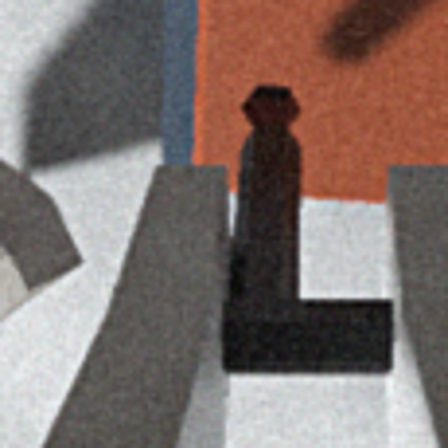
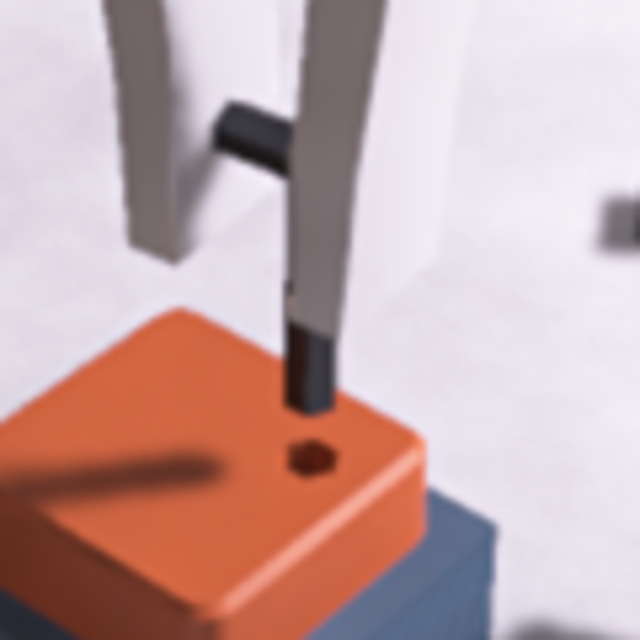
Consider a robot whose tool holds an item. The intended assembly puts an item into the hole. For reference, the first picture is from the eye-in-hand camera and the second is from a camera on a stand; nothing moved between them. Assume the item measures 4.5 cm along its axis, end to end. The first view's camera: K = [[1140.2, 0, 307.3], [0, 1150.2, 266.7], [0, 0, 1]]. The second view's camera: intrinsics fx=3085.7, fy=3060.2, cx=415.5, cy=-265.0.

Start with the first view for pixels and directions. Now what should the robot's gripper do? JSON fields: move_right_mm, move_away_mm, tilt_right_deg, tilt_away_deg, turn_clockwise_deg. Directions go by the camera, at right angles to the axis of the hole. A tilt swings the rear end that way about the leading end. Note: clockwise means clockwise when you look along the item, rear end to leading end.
{"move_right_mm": -0.2, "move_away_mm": 0.0, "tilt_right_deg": 0, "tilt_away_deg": 1, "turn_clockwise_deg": 5}
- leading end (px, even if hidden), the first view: (271, 145)
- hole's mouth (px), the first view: (271, 109)
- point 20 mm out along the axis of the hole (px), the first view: (268, 185)
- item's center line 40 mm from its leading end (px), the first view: (261, 332)
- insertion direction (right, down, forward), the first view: [0.00, -0.61, 0.80]
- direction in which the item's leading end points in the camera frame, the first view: [0.00, -0.60, 0.80]
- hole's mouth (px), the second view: (309, 458)
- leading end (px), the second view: (309, 402)
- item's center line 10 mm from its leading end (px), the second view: (310, 344)
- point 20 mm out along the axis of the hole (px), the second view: (312, 343)
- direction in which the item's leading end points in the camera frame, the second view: [-0.03, 0.89, 0.46]
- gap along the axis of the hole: 9.8 mm
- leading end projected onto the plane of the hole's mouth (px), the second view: (308, 457)
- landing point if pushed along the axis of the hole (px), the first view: (272, 109)
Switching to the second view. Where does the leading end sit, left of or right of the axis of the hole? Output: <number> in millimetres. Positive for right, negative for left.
-0.1
